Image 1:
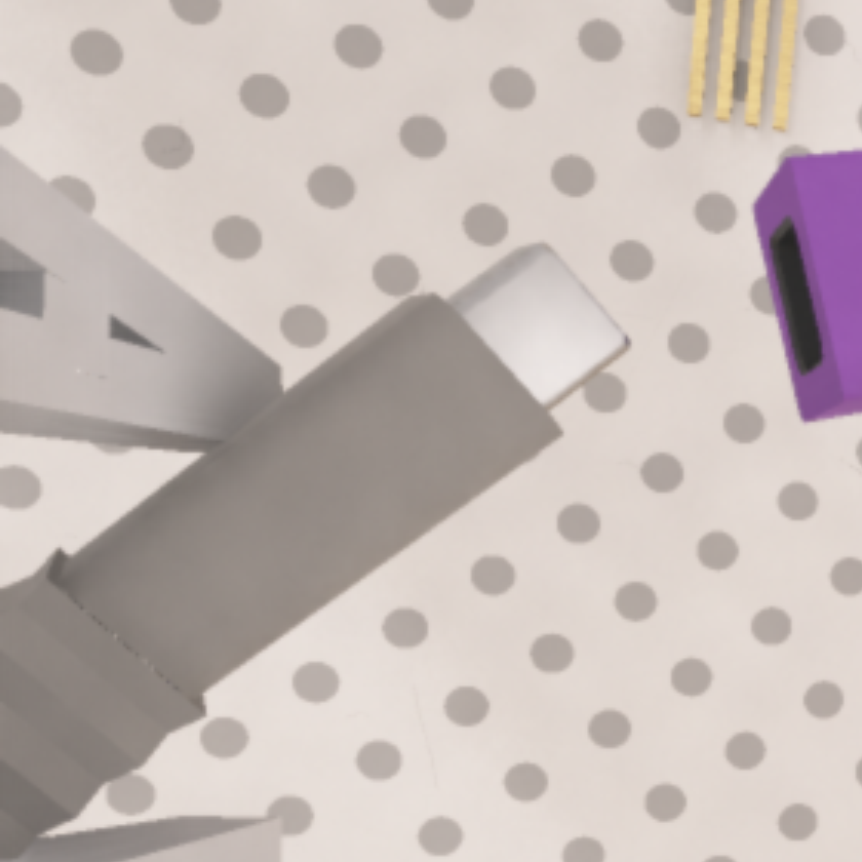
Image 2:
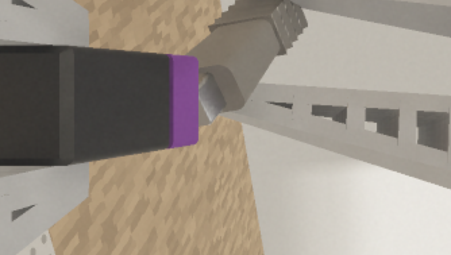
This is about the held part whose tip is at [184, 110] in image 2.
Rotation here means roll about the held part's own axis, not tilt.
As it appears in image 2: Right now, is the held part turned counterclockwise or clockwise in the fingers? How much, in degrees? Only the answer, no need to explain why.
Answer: 10 degrees counterclockwise
